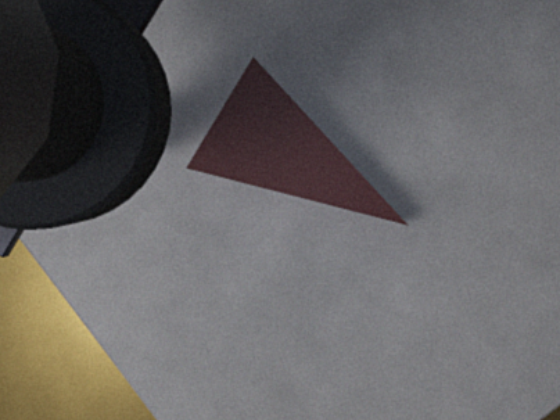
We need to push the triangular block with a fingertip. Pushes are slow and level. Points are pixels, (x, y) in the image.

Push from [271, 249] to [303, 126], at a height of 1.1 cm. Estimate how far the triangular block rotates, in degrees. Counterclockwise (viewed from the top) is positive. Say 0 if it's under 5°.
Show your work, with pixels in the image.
In the image, it goes mostly up.
The center of mass is at [283, 150].
The push's line passes right of the center of mass.
Pushing up, right of the center of mass, turns it counterclockwise.
Answer: 22
